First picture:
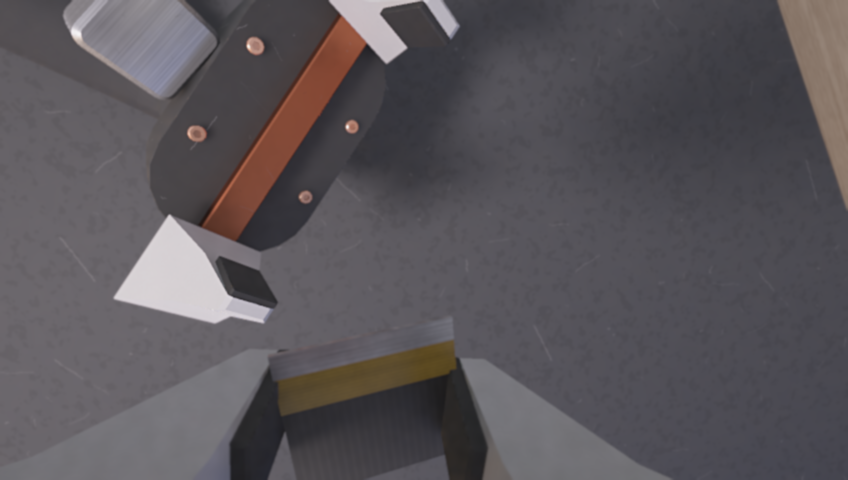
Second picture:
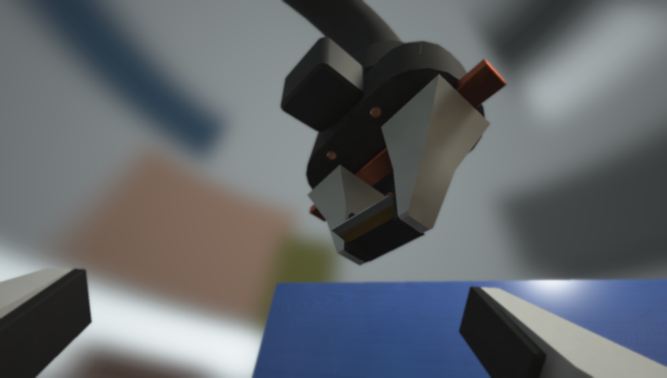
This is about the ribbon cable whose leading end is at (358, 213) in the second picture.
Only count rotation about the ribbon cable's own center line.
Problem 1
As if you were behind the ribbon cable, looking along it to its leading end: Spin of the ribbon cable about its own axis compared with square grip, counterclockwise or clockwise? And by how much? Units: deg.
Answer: clockwise, 10 degrees
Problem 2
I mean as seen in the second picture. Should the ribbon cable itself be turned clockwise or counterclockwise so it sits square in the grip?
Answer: clockwise
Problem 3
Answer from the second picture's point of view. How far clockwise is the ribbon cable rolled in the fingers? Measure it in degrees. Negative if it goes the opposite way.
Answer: -10
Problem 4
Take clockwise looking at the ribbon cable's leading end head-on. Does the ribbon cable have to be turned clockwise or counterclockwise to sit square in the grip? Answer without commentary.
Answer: clockwise
